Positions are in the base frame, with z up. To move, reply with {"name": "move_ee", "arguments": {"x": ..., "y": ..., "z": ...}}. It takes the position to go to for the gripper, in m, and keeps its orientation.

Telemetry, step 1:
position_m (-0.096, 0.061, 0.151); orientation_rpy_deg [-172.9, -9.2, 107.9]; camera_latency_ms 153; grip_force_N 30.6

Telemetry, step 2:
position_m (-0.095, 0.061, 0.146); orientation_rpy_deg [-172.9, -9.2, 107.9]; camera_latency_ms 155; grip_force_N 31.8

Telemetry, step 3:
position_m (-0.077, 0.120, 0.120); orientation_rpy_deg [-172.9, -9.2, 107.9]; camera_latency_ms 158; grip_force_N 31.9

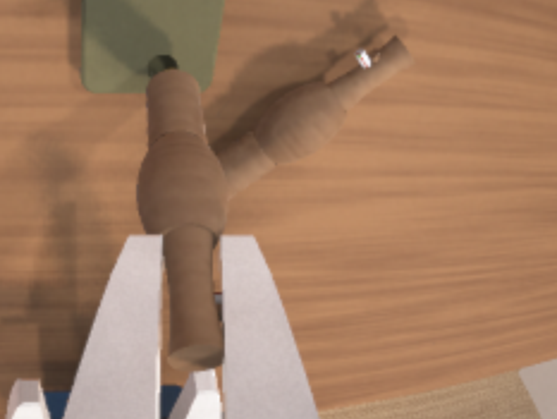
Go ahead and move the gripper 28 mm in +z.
{"name": "move_ee", "arguments": {"x": -0.077, "y": 0.120, "z": 0.148}}
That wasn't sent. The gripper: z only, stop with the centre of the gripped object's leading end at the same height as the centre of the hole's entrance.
{"name": "move_ee", "arguments": {"x": -0.077, "y": 0.120, "z": 0.116}}
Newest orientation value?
[-172.9, -9.2, 107.9]
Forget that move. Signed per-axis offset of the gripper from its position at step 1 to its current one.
(0.019, 0.059, -0.031)
